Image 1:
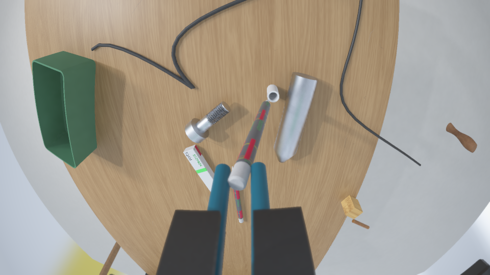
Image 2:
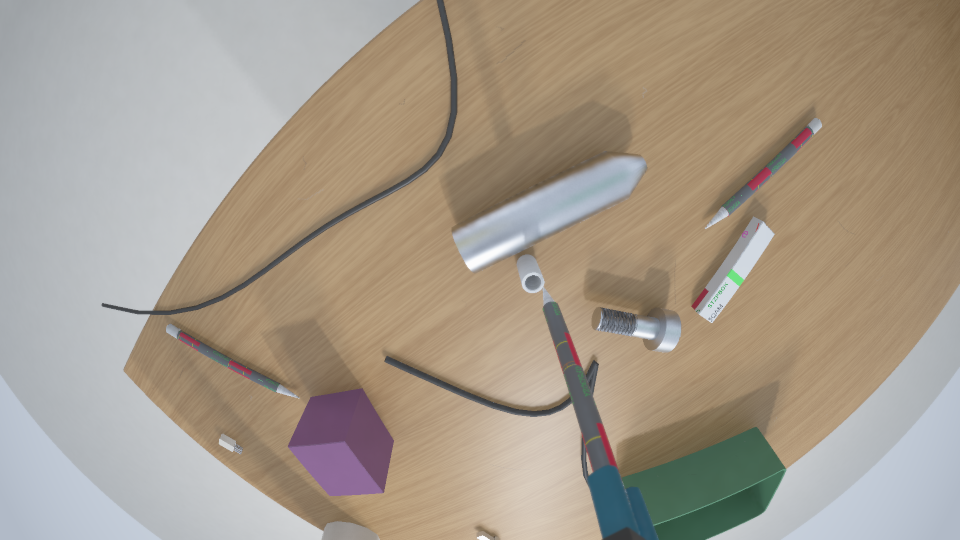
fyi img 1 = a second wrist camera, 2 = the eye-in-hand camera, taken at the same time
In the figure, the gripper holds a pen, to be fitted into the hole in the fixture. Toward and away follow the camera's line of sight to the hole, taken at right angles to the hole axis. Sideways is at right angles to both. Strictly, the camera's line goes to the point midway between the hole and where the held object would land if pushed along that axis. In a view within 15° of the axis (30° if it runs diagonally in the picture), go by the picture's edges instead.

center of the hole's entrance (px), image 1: [273, 96]
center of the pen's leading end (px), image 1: [268, 99]
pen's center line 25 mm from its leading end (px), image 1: [265, 106]
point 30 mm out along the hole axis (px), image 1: [274, 106]
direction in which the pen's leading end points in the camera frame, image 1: [0.21, -0.45, 0.87]
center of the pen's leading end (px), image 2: [543, 287]
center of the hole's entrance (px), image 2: [533, 282]
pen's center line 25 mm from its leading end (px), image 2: [552, 314]
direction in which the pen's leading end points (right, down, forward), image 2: [-0.06, -0.50, 0.86]
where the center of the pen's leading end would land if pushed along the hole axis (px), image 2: [543, 286]
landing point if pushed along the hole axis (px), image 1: [268, 99]

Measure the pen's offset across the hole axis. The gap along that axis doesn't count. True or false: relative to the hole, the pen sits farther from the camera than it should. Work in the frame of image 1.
True

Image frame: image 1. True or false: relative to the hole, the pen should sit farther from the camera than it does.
False

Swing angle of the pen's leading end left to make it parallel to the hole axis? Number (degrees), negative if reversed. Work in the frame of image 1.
7

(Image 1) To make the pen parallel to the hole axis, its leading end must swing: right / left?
left

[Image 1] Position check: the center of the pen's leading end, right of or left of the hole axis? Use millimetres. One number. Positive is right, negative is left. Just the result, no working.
-5.9

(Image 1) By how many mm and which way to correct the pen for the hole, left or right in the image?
5.9 mm right
